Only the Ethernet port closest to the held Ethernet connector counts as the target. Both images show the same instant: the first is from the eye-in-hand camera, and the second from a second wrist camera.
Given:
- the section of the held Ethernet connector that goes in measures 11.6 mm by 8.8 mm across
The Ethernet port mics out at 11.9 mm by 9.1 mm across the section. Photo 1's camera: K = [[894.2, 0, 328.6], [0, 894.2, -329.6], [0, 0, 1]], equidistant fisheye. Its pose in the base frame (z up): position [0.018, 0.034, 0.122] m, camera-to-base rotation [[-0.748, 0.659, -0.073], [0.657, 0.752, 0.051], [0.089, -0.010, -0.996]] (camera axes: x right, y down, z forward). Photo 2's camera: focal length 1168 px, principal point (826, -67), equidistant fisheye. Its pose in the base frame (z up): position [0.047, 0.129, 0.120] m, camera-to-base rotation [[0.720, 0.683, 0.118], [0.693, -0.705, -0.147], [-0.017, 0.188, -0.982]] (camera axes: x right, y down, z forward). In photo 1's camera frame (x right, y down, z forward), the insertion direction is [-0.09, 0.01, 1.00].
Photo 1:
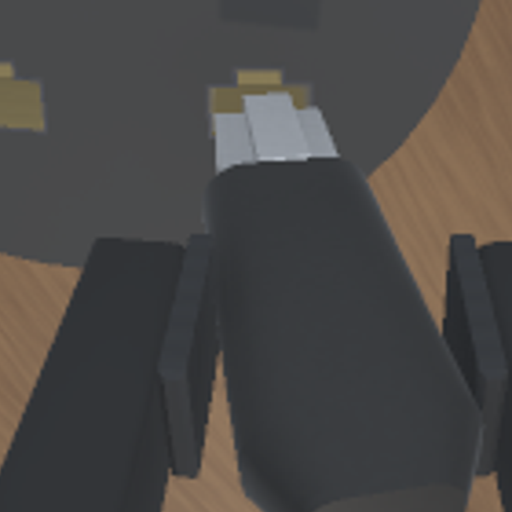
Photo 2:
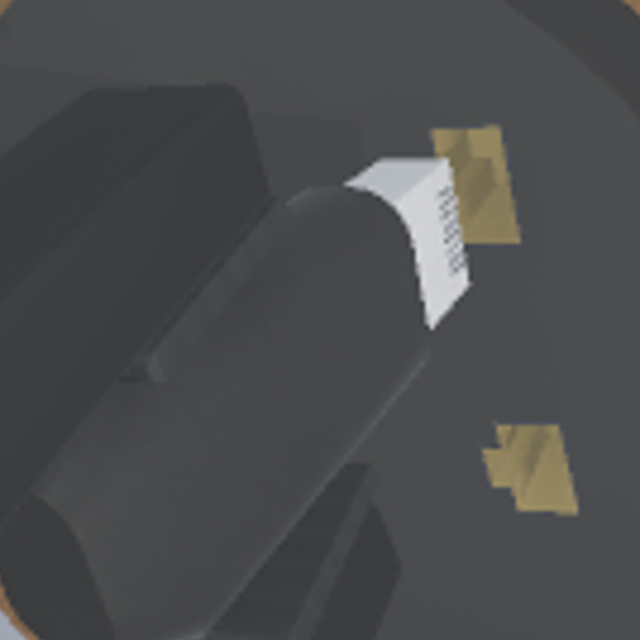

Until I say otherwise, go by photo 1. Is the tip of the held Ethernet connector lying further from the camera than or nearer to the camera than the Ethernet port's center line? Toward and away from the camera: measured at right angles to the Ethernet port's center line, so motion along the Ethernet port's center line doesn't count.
Nearer
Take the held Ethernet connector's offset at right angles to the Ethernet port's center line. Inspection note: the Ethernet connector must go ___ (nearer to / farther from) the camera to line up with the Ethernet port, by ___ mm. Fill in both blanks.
Farther from, 2 mm
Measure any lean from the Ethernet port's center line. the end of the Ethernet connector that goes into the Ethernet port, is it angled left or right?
left
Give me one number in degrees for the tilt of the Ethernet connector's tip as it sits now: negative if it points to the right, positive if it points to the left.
+6°
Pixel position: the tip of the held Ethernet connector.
(266, 135)
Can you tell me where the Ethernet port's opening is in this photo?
(259, 111)
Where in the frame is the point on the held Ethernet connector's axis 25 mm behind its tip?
(302, 262)
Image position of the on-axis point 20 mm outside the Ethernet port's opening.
(263, 197)
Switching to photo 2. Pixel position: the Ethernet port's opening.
(475, 187)
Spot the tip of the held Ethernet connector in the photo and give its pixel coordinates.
(425, 222)
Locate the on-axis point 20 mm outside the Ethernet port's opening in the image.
(403, 283)
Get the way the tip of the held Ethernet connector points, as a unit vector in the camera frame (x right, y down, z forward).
[0.04, -0.09, 1.00]
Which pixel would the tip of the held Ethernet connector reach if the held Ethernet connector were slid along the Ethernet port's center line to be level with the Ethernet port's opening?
(458, 181)
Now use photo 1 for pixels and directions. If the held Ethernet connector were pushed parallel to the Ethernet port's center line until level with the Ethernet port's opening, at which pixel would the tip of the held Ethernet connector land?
(265, 99)
